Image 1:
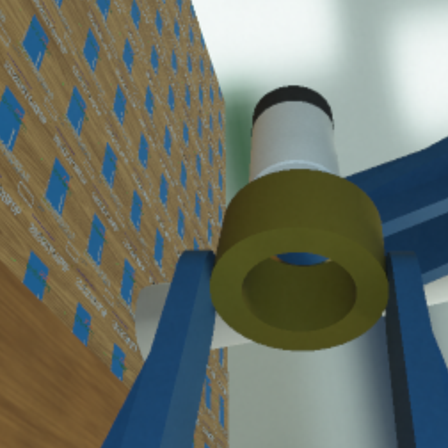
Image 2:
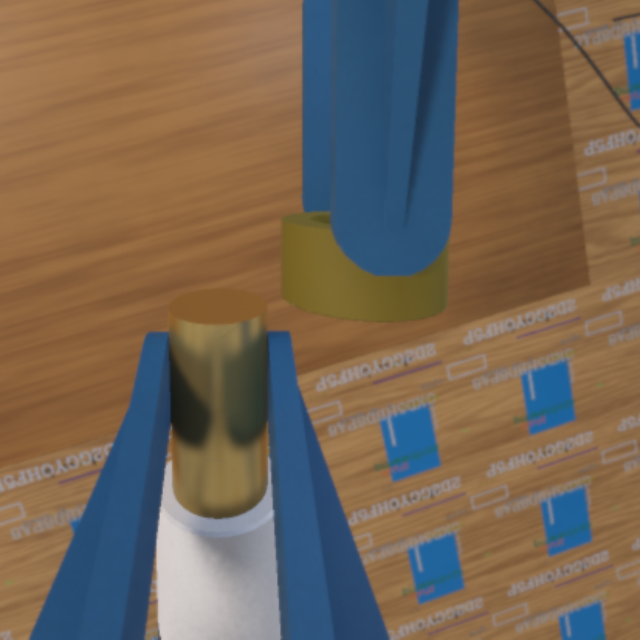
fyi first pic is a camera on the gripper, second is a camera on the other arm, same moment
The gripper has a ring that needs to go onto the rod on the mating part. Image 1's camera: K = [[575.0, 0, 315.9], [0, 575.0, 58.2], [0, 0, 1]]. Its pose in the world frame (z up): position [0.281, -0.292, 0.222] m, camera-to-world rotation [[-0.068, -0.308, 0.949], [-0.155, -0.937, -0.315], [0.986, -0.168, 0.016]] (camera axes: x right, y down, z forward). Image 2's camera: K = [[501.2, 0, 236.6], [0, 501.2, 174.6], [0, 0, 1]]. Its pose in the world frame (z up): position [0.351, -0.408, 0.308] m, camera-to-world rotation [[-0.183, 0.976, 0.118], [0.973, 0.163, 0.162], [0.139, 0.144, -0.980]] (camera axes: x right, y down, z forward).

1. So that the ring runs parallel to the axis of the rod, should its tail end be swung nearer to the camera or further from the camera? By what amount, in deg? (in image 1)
0.9° further
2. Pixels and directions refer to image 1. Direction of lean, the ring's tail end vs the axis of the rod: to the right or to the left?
Left
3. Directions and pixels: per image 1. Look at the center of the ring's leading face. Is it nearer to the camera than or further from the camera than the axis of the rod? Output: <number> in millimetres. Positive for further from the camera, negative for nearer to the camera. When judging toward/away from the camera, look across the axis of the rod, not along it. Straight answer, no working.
-29.5
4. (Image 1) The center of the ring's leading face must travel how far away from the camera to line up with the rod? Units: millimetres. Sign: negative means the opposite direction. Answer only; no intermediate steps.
29.5
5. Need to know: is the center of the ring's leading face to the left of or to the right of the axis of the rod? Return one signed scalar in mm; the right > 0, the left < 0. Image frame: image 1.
1.3
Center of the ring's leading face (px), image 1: (302, 230)
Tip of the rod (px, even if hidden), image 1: (299, 315)
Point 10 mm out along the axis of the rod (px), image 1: (301, 355)
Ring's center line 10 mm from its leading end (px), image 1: (300, 268)
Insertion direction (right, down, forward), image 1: [-0.06, -0.48, 0.87]
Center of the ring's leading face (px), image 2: (361, 296)
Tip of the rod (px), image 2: (217, 304)
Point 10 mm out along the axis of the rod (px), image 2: (217, 257)
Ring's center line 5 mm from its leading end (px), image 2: (361, 272)
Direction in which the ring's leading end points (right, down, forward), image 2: [-0.01, 1.00, 0.04]
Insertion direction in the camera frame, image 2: [0.01, 0.99, 0.11]
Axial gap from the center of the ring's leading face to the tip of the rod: 1.9 mm
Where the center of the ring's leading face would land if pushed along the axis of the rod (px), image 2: (360, 305)
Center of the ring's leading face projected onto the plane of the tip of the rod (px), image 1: (301, 223)
